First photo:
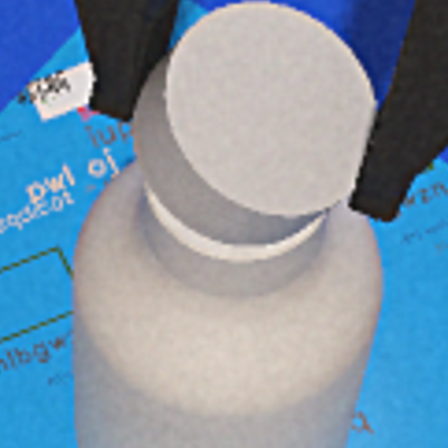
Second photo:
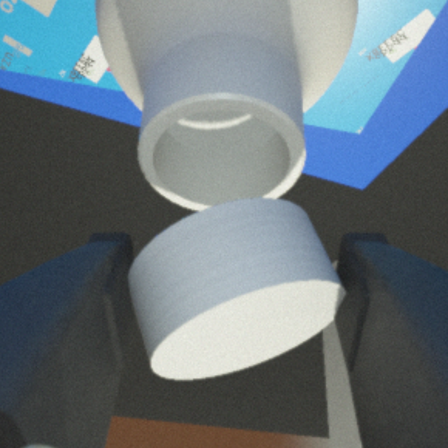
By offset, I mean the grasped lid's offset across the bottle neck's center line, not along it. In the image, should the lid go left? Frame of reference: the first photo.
No
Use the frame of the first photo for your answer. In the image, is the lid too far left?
Yes
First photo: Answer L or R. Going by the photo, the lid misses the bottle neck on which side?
L
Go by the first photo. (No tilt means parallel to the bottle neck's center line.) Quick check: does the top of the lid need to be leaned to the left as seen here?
Yes.
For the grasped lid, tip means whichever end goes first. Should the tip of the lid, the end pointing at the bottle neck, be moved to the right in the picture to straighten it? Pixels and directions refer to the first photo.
Yes
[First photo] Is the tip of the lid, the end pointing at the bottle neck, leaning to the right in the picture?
No
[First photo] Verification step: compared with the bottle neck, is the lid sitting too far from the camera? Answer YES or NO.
NO
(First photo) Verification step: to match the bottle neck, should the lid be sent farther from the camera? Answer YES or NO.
YES
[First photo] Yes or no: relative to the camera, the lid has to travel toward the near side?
No
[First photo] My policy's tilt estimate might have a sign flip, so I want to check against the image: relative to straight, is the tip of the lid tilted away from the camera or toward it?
The tip is tilted away from the camera.
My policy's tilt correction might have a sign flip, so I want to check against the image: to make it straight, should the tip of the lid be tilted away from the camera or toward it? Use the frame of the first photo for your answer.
The tip should be tilted toward the camera.
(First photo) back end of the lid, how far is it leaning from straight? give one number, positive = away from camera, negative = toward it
-6°
